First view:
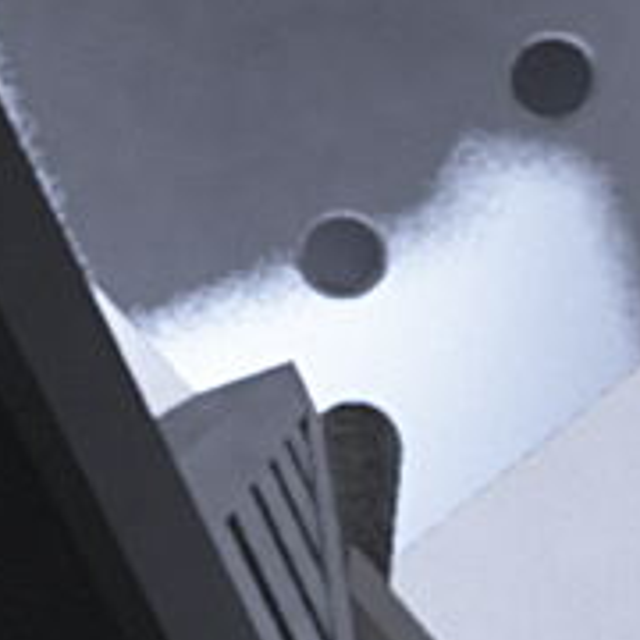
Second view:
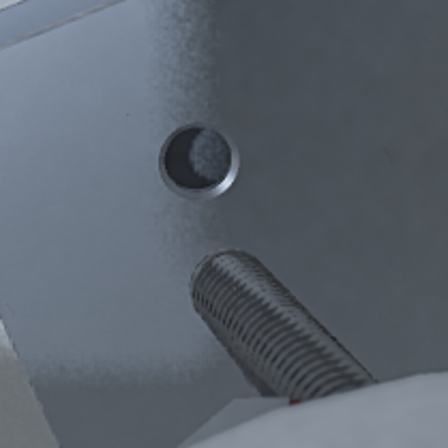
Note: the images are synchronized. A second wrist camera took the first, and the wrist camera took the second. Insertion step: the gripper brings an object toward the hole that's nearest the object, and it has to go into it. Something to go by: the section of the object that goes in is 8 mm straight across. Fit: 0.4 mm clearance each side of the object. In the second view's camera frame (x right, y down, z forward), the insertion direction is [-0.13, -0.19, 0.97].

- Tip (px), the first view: (355, 445)
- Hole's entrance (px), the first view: (342, 256)
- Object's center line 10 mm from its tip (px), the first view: (346, 486)
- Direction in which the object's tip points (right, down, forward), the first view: [0.13, -0.02, 0.99]
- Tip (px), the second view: (226, 284)
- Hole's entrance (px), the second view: (198, 161)
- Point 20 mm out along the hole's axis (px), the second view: (217, 211)
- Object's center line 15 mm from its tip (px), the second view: (277, 343)
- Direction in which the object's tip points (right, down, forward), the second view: [-0.31, -0.18, 0.93]
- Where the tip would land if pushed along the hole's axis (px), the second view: (185, 165)
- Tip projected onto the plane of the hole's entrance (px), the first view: (351, 269)

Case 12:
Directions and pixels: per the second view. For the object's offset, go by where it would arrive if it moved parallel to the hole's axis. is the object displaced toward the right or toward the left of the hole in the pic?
toward the left

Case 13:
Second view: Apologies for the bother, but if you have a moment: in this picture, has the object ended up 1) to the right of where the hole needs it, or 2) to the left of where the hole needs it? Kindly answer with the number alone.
2

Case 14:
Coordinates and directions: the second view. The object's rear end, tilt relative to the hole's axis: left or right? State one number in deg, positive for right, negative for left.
10.1

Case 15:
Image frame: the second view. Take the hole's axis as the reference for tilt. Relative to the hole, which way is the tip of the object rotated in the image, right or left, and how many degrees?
Left, 10.1 degrees
